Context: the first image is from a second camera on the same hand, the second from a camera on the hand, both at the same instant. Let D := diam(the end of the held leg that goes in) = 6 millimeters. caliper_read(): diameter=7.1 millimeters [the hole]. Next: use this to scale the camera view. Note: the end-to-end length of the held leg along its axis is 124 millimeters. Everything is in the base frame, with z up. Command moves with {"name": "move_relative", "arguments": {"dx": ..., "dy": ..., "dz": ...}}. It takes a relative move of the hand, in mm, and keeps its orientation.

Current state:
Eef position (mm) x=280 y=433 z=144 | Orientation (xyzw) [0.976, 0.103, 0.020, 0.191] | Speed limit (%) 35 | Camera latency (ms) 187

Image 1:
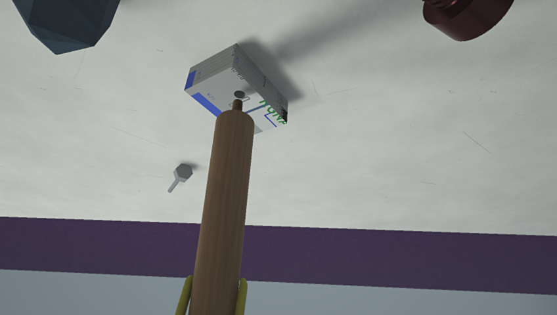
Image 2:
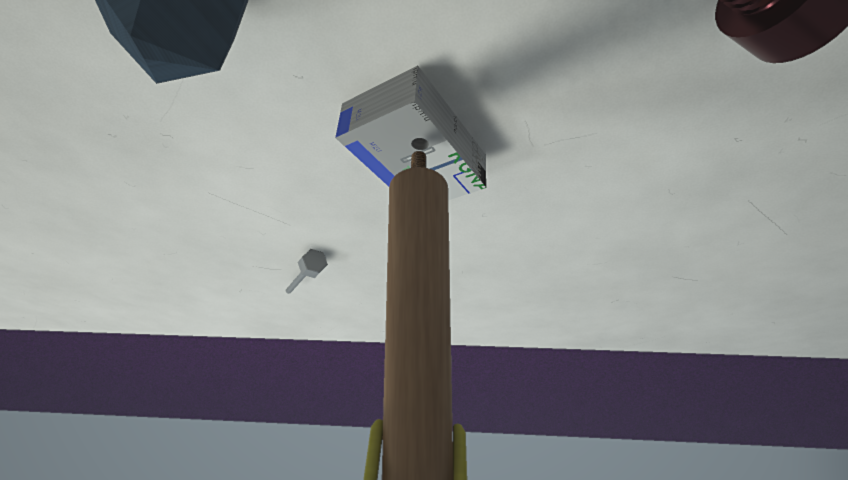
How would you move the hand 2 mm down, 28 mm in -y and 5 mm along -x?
{"name": "move_relative", "arguments": {"dx": -5, "dy": -28, "dz": -2}}
